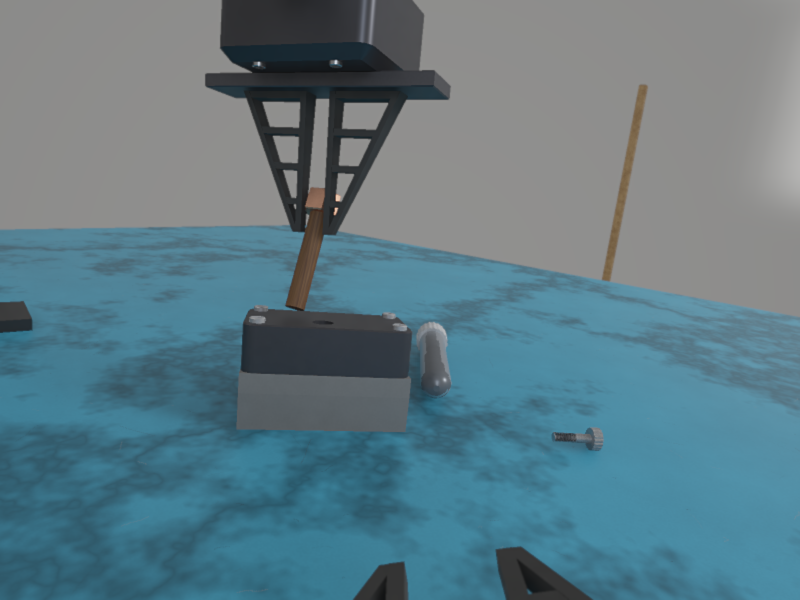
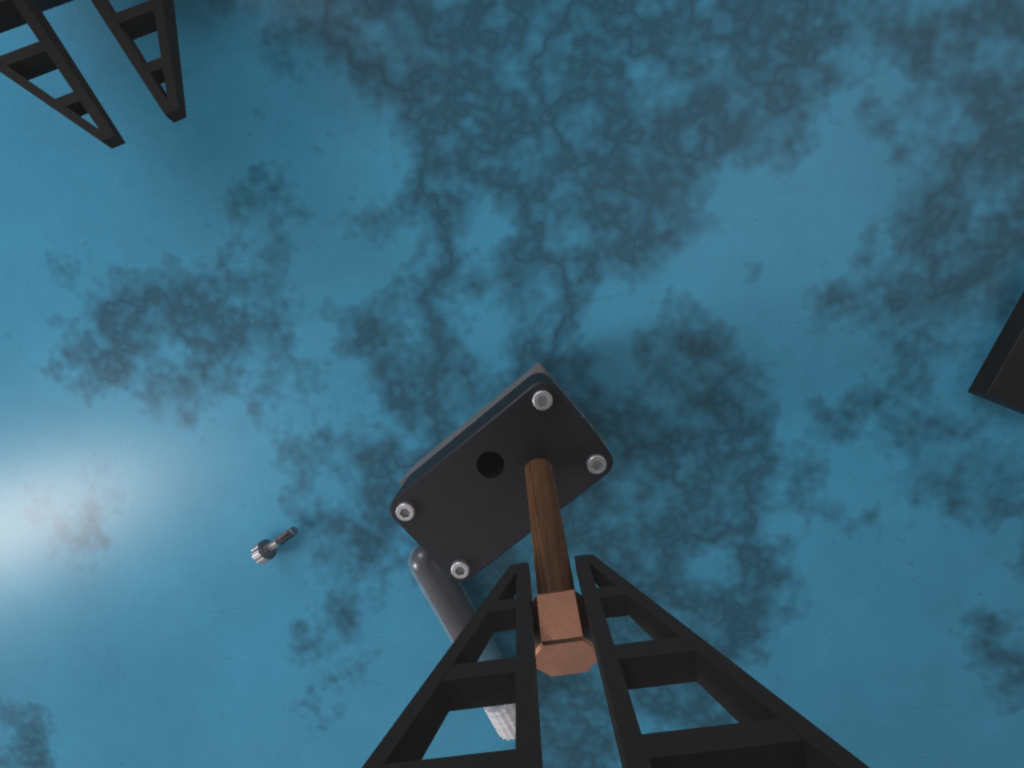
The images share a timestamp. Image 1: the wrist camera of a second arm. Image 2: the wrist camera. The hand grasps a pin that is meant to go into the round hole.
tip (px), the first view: (294, 308)
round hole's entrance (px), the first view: (322, 322)
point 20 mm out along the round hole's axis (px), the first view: (326, 274)
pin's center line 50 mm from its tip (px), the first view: (323, 200)
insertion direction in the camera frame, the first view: [-0.09, 0.98, 0.15]
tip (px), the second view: (538, 468)
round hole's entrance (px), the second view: (490, 464)
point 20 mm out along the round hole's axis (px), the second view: (485, 492)
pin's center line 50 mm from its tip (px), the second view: (563, 641)
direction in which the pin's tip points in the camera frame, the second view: [-0.04, -0.52, 0.86]
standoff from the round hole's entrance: 4 mm
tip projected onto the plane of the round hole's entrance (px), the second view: (537, 464)
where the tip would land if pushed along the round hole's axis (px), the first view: (294, 316)

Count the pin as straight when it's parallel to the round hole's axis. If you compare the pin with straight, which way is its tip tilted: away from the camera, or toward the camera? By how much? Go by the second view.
Toward the camera, 21 degrees

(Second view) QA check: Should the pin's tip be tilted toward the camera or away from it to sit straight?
The tip should be tilted 21° away from the camera.

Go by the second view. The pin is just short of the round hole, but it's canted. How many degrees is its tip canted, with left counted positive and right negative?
+3°

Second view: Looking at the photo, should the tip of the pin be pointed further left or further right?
It should be pointed further right.

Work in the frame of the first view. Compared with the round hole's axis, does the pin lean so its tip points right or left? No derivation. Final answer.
left

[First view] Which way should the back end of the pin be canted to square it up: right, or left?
It should be canted left.
